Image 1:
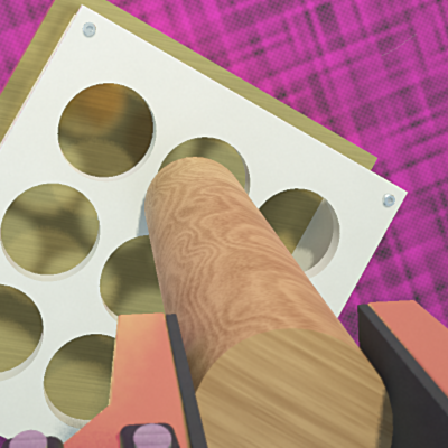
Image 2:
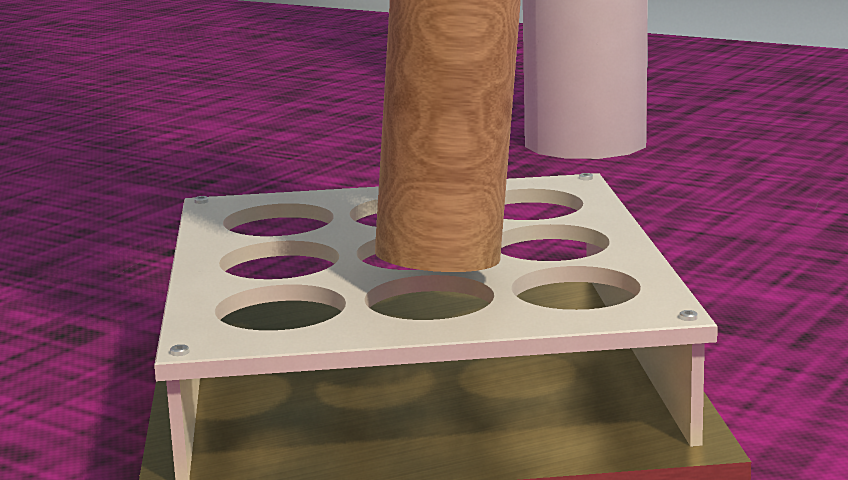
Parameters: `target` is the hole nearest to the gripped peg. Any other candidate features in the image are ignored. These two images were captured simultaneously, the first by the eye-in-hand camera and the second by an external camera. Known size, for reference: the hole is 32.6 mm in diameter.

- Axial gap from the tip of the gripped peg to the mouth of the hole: 9 mm
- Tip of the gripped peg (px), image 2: [437, 255]
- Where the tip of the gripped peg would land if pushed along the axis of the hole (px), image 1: [186, 196]
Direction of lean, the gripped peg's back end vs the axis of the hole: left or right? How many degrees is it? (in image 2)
Right, 6°
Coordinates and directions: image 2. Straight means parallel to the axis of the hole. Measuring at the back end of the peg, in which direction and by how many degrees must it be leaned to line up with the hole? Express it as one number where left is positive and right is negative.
+6°
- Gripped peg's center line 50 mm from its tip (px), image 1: [229, 286]
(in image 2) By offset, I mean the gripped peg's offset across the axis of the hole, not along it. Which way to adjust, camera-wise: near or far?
Near.
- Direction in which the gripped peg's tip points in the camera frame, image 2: [-0.07, 0.97, 0.23]
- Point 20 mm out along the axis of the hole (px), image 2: [426, 220]
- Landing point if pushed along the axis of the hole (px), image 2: [438, 287]
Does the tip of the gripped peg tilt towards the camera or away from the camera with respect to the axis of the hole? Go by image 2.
Towards
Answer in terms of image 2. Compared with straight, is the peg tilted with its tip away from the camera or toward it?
It's tilted with its tip toward the camera.
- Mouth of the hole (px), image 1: [203, 185]
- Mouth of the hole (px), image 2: [429, 296]
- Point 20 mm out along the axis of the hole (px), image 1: [223, 207]
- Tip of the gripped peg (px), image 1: [194, 206]
